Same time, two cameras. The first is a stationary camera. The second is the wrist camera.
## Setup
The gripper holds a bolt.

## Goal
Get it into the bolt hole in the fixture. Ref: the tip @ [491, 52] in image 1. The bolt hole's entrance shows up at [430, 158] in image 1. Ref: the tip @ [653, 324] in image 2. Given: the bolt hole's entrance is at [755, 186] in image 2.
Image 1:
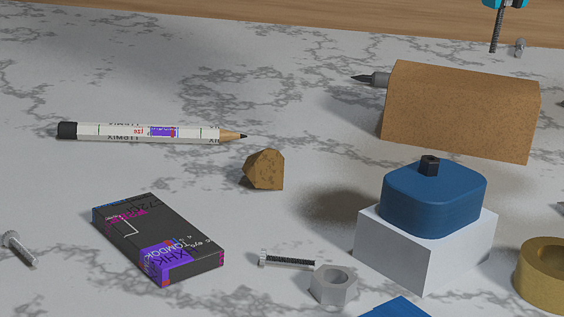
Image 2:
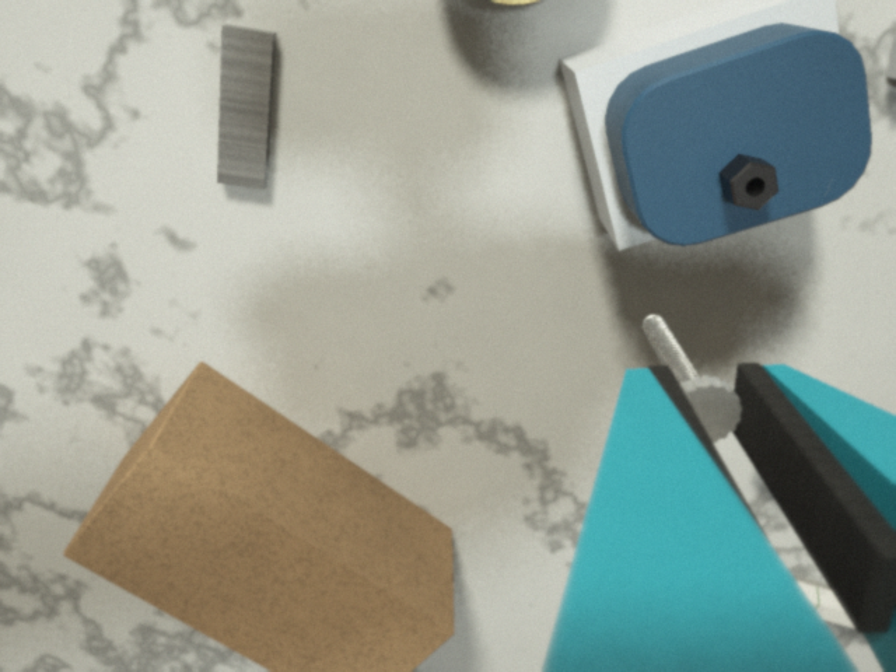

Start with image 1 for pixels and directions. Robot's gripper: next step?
Move the bolt 16 mm left and 23 mm to the near side. Then guide it straight in.
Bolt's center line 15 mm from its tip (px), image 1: [499, 18]
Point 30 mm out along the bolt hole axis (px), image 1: [442, 91]
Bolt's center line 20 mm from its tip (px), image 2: [698, 400]
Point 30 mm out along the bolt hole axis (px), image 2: [831, 242]
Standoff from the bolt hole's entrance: 43 mm
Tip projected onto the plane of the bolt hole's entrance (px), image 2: [595, 224]
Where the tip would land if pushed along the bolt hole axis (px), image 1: [472, 145]

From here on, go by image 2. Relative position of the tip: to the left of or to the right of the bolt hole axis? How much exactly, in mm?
Left, 28 mm

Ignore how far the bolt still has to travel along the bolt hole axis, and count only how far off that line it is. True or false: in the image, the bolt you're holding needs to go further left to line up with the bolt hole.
False

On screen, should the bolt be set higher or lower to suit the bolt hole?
higher

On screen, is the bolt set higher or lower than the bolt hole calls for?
lower
